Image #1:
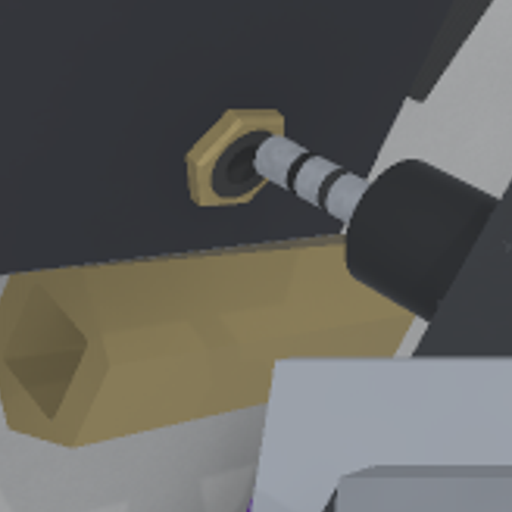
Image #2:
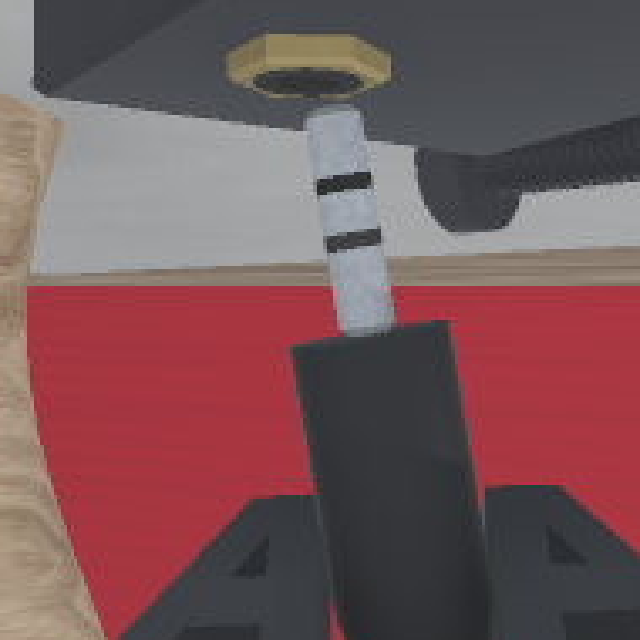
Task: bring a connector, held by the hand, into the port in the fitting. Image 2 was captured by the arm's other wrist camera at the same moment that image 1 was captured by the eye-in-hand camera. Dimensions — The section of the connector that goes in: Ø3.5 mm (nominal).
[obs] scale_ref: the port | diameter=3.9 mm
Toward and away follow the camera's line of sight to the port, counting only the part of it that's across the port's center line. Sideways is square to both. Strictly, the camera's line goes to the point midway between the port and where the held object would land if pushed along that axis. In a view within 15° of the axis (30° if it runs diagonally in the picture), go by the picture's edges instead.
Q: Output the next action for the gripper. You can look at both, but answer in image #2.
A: Swing the connector's back end 10° left and 6° to the near side, pivoting on its tip. Move the connector 1.4 mm left and 1.4 mm to the near side. Then push it straight in.
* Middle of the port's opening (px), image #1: (245,164)
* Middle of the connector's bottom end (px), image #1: (267,153)
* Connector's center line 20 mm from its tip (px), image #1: (453,254)
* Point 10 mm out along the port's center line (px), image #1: (322,236)
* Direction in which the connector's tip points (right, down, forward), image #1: [-0.77, -0.34, 0.54]
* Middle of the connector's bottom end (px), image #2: (330,108)
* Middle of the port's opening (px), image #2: (308,82)
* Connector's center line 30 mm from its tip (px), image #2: (411,585)
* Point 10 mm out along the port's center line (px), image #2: (307,248)
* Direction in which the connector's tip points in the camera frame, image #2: [-0.17, -0.98, -0.06]
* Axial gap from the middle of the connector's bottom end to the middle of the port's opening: 1.2 mm
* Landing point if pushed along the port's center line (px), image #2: (330,88)
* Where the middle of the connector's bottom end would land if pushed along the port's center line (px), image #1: (258,145)
